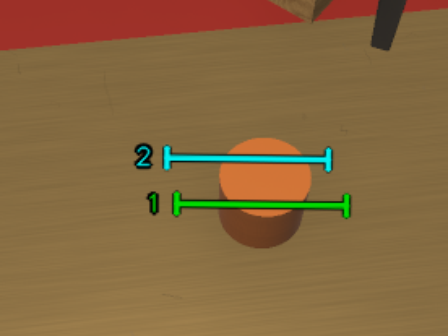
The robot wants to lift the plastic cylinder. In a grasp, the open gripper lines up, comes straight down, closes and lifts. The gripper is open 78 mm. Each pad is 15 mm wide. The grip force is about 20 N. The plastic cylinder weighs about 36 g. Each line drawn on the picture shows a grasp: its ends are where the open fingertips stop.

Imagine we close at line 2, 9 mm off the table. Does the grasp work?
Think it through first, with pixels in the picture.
Open fingertips: (166, 157) and (328, 159)
Way in: clear.
The fingers overlap it by 22 mm from their tips.
They only catch its edge, so the first finger pushes it aside.
Answer: No.
